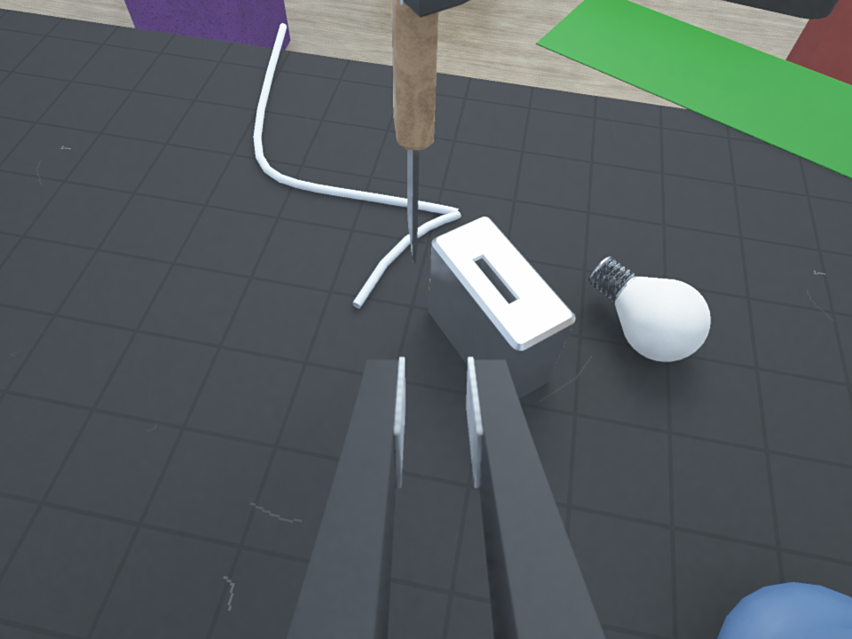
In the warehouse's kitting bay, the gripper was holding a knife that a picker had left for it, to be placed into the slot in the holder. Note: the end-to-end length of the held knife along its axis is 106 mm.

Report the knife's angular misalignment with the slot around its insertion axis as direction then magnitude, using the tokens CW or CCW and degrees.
CW 25.9
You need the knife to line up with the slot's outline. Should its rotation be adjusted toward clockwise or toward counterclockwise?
It should be adjusted toward counterclockwise.
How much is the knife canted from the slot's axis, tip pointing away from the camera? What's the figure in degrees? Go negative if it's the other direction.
-11.0
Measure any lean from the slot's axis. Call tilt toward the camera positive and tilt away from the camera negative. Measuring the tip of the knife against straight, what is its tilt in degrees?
+11.0°
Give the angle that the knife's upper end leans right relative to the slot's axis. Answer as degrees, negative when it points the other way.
-1.4
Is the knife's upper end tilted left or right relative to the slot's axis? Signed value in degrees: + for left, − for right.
1.4
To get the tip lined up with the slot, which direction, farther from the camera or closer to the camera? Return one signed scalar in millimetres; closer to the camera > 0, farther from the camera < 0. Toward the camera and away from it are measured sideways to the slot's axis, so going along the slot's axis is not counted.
1.4
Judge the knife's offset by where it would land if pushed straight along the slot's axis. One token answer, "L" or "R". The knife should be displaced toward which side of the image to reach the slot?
R
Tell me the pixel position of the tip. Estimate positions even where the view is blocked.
(411, 244)
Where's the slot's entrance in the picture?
(495, 278)
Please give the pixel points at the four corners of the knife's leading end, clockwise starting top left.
(408, 227), (410, 227), (415, 263), (413, 263)
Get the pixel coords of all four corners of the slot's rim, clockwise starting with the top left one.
(474, 259), (482, 256), (517, 297), (509, 302)
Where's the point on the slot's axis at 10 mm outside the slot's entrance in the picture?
(499, 259)
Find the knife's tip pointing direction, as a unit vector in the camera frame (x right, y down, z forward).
[-0.02, 0.70, 0.72]
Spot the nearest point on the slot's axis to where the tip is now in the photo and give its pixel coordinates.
(499, 257)
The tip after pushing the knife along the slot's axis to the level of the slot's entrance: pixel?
(411, 266)
